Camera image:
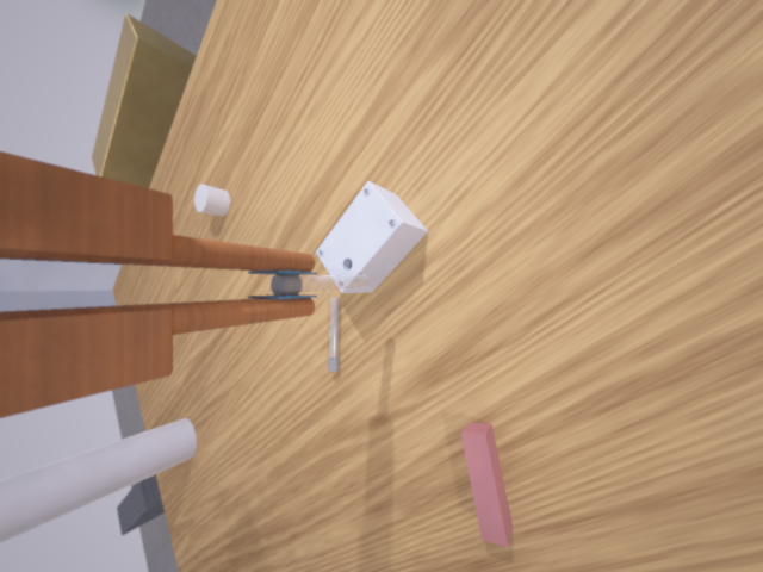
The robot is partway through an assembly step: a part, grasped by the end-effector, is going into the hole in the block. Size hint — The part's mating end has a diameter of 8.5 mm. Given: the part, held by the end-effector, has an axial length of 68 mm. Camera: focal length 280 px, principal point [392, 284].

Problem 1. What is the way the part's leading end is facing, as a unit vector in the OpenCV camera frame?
[0.55, -0.05, 0.83]
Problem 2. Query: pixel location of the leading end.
[365, 280]
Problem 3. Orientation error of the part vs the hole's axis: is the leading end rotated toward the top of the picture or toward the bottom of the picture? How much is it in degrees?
up, 3°
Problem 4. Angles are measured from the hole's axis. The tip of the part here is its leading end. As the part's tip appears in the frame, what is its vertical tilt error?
Tip tilted up
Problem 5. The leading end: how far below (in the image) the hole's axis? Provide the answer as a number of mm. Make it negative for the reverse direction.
+10.8
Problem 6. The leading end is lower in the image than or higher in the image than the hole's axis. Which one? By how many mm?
lower, 10.8 mm
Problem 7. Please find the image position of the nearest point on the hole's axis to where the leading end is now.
[342, 263]
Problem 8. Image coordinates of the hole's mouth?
[347, 264]
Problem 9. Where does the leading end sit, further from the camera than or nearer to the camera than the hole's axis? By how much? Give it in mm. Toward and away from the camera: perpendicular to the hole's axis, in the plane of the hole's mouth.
nearer, 21.8 mm
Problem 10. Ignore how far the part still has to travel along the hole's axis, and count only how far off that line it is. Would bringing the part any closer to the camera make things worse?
Yes
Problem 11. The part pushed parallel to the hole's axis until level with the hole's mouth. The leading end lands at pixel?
[369, 280]
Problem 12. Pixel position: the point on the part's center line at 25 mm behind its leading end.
[339, 282]
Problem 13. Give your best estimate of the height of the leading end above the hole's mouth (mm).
5.3 mm
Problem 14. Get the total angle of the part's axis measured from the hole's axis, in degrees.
3°
